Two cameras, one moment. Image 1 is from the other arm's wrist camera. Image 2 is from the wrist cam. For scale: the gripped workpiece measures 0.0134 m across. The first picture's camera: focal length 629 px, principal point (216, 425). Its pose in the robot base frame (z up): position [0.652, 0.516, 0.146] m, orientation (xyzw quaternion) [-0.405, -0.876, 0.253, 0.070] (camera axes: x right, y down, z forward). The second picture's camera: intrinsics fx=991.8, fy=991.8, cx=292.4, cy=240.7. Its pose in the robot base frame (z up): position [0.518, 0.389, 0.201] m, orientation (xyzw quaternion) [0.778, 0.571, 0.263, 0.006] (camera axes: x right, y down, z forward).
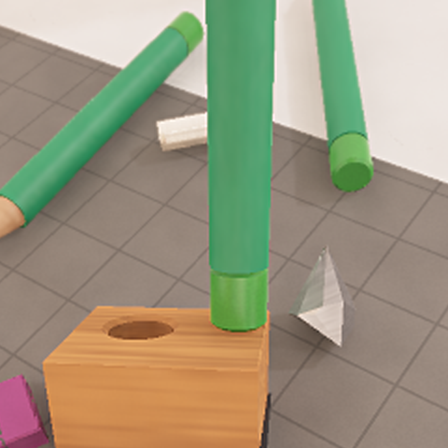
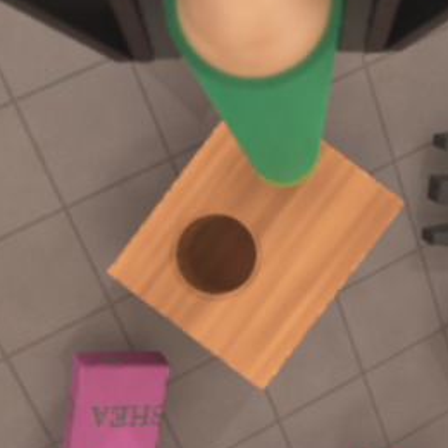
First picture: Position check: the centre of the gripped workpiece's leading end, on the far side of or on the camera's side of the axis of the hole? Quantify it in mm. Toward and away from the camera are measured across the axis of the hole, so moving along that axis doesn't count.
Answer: Camera's side, 3.2 mm

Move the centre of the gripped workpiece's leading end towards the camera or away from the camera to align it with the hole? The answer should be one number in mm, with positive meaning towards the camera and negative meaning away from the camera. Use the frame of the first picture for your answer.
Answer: -3.2

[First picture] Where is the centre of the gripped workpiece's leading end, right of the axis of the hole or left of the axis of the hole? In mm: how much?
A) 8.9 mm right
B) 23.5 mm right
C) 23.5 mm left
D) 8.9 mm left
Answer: B

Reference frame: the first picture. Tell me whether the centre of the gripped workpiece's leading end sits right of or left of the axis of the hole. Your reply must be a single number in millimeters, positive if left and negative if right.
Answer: -23.5

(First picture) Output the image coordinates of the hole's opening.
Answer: (140, 326)

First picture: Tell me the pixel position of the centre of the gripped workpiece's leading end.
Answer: (238, 323)

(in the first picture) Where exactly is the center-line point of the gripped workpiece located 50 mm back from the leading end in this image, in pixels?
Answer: (240, 84)

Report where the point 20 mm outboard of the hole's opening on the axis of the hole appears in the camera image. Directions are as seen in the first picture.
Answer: (134, 242)

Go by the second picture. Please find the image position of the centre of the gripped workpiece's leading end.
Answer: (284, 153)

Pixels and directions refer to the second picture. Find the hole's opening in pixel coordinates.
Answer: (215, 254)

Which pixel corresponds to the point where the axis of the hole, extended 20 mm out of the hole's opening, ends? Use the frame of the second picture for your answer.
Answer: (204, 254)

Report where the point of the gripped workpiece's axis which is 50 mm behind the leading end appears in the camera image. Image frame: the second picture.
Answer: (277, 119)

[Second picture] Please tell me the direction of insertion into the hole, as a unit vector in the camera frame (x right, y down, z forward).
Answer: [0.02, 0.01, 1.00]

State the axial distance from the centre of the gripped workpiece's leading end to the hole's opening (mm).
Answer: 1.0 mm

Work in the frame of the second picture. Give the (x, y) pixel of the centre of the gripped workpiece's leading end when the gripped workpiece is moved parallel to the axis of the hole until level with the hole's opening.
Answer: (284, 153)

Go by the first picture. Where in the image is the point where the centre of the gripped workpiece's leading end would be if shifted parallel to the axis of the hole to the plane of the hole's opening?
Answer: (238, 327)
